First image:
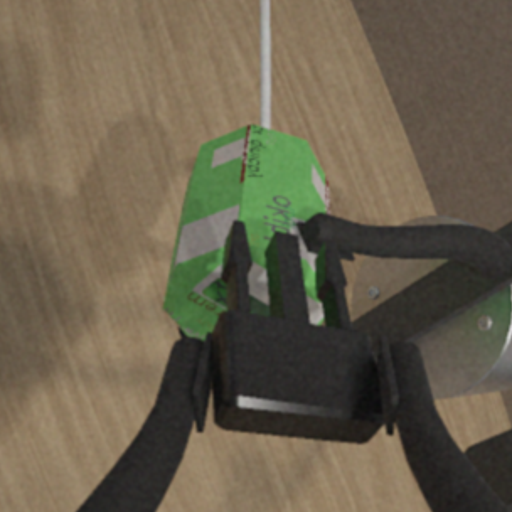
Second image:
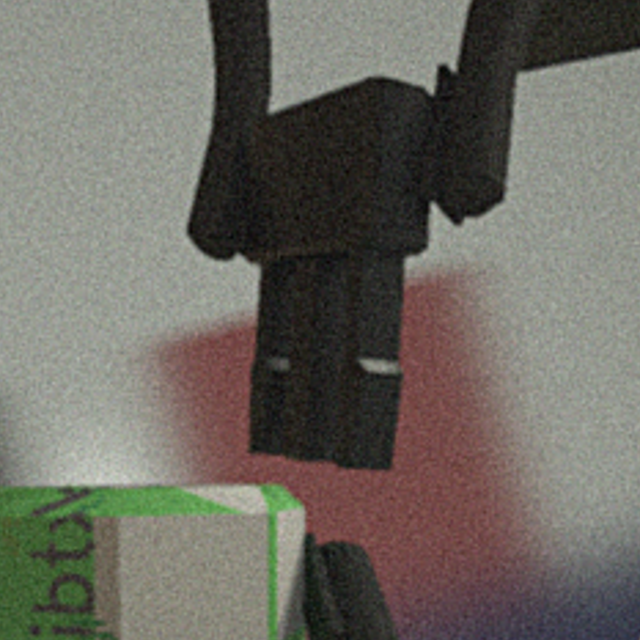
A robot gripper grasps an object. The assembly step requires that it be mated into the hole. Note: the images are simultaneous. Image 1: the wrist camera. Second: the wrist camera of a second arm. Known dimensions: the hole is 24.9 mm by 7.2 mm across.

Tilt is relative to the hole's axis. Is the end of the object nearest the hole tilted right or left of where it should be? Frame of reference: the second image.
left
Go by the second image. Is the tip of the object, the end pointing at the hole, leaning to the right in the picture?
No
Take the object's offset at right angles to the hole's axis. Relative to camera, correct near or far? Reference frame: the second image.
Near
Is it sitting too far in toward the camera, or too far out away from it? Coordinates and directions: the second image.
Too far out away from it
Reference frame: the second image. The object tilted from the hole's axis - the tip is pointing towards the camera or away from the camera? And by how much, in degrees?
Away, 4 degrees
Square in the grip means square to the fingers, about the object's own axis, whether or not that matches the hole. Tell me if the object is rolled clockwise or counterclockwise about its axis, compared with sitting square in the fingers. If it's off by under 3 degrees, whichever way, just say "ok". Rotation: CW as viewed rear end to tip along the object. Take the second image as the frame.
Clockwise
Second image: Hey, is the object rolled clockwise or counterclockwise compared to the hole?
Counterclockwise
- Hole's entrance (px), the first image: (252,309)
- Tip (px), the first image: (280,242)
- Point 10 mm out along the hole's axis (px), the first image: (250,344)
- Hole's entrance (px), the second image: (131,486)
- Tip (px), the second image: (315,461)
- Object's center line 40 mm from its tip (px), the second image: (336,120)
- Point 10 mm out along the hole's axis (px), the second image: (130,388)
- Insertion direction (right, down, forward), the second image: [0.01, 1.00, 0.07]
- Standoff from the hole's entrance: 2.5 mm
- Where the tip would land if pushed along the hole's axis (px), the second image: (315,483)
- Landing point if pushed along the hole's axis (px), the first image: (281,233)
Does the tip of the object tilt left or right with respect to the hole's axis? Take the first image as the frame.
Left
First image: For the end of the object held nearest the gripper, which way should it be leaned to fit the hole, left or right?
left
